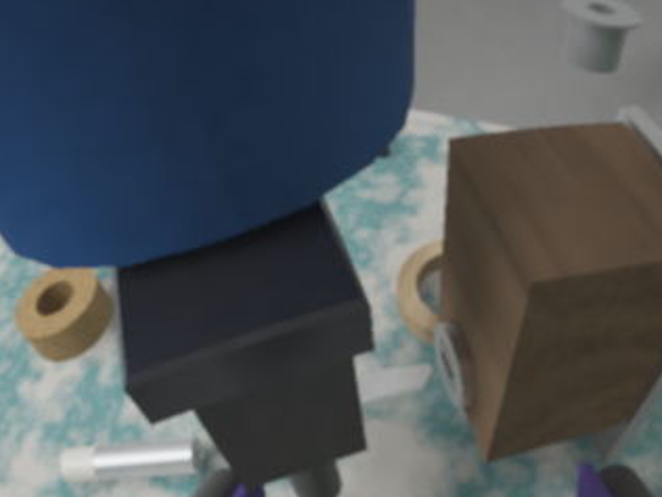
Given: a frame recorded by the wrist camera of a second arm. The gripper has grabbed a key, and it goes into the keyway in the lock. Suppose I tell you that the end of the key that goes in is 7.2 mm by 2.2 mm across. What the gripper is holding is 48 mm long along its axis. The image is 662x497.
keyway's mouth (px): (447, 365)
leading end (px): (430, 369)
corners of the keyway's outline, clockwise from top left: (442, 349), (453, 376), (452, 382), (442, 356)
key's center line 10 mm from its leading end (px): (390, 381)
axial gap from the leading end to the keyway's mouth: 3.9 mm
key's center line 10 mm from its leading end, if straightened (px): (389, 380)
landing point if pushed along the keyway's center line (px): (446, 365)
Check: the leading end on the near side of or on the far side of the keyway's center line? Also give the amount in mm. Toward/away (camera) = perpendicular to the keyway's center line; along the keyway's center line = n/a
Can't tell exactly from this view: probably between 6.0 mm to the near side and 4.0 mm to the far side. I'd look again from closer, or from another side.
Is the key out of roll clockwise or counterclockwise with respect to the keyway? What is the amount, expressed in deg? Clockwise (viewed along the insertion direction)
Can't tell exactly from this view: probably between 7° clockwise and 25° counterclockwise. A closer look or another angle would help.
